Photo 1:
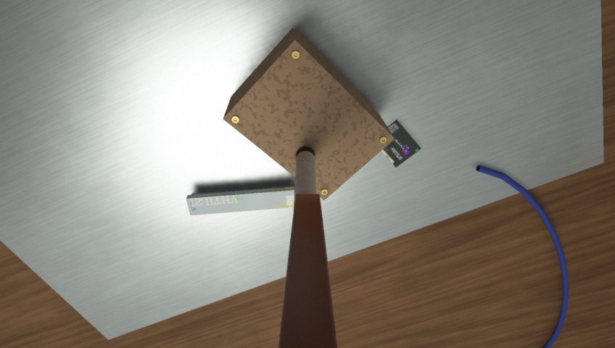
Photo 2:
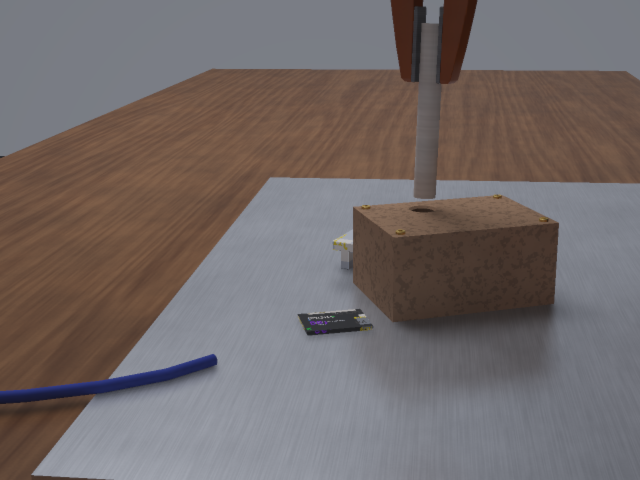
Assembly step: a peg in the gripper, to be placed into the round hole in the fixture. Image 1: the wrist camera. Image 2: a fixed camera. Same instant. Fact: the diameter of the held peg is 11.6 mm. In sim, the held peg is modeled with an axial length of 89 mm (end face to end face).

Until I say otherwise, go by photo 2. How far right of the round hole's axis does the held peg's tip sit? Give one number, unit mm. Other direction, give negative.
+1
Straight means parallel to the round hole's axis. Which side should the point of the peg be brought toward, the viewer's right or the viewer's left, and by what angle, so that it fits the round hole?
The viewer's right, 2°
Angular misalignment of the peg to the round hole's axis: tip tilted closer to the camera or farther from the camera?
Closer
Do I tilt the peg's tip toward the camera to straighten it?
No.
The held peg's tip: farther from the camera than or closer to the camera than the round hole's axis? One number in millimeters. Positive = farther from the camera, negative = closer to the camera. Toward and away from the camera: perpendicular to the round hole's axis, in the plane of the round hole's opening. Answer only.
0
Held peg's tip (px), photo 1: (305, 159)
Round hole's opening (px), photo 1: (305, 155)
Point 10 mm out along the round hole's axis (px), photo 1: (306, 163)
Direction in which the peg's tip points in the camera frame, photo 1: [0.00, -0.49, 0.87]
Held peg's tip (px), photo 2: (424, 197)
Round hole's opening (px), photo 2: (422, 208)
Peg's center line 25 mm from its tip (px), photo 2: (426, 149)
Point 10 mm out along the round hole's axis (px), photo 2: (423, 190)
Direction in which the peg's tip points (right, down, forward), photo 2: [-0.03, 0.97, 0.23]
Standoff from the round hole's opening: 6 mm
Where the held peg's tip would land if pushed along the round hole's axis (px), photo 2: (424, 209)
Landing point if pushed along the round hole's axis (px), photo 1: (305, 154)
